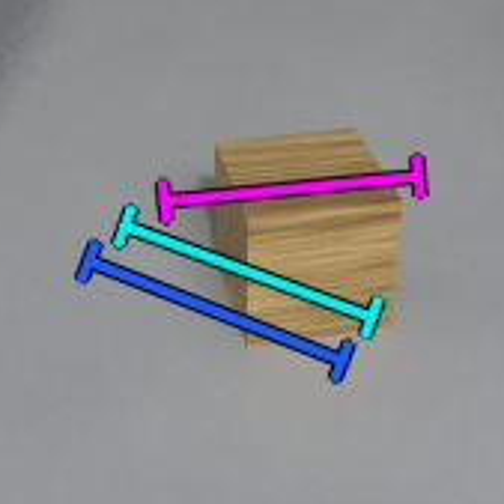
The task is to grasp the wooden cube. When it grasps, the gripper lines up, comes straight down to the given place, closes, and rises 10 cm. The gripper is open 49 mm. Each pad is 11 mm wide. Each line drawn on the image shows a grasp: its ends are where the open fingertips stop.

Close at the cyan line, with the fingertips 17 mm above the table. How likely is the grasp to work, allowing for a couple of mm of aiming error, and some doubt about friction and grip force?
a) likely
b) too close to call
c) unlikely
c
